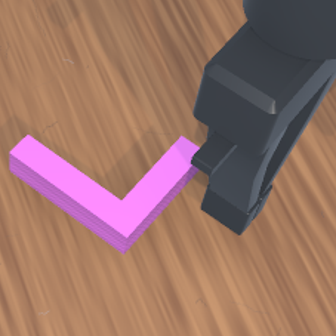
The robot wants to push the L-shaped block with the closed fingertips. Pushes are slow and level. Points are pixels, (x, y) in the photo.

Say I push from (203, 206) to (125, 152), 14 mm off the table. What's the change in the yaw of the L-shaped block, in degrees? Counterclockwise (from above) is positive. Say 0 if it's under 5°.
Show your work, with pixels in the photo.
In the photo, it goes mostly left.
The center of mass is at (109, 190). Projected to the push's height, it's at (110, 185).
The push's line passes above the center of mass.
Pushing left, above the center of mass, turns it counterclockwise.
Answer: 30
